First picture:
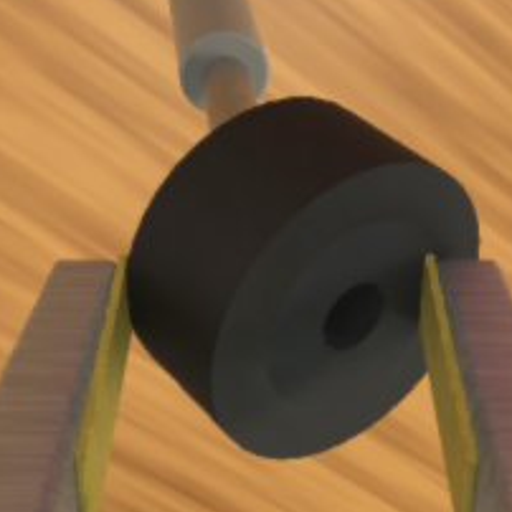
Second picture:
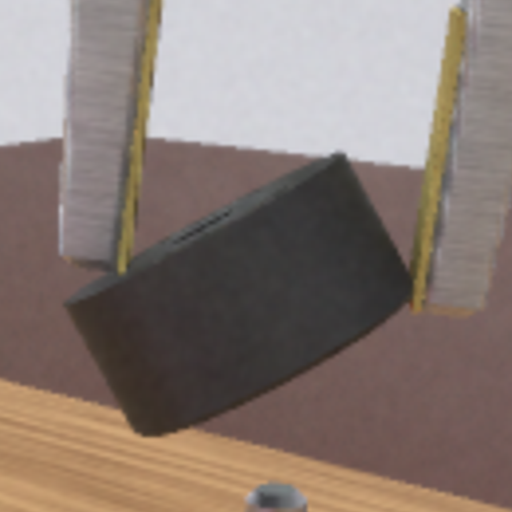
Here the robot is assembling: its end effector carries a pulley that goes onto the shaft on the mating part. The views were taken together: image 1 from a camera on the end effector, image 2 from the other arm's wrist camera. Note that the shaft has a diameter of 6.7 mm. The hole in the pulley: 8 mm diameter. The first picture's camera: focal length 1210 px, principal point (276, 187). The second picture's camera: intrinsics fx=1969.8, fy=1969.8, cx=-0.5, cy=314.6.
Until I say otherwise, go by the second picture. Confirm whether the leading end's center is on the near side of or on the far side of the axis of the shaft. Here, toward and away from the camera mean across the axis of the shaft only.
far side
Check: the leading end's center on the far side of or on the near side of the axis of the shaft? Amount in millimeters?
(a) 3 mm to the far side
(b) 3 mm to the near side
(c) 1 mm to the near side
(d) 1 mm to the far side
a
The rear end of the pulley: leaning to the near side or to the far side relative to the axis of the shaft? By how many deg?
far side, 4.6°
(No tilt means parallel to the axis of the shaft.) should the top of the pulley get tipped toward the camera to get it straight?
yes
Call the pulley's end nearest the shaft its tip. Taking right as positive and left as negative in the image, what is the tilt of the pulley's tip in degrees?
29.0°
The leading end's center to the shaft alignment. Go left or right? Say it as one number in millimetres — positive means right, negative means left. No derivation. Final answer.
0
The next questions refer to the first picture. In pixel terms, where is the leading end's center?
(257, 238)
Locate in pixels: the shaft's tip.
(243, 158)
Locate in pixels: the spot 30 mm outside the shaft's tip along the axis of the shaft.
(274, 296)
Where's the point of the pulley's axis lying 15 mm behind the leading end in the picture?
(343, 307)
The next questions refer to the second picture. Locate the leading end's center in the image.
(275, 363)
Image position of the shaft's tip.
(276, 488)
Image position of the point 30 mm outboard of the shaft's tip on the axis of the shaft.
(280, 216)
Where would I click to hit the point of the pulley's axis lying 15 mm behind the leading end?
(209, 242)
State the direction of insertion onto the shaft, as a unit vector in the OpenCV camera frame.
[0.02, 0.98, 0.21]
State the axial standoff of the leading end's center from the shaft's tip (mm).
13 mm
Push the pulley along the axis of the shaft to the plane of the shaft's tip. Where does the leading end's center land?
(274, 480)
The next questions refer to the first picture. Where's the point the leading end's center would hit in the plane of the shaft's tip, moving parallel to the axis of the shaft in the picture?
(245, 182)
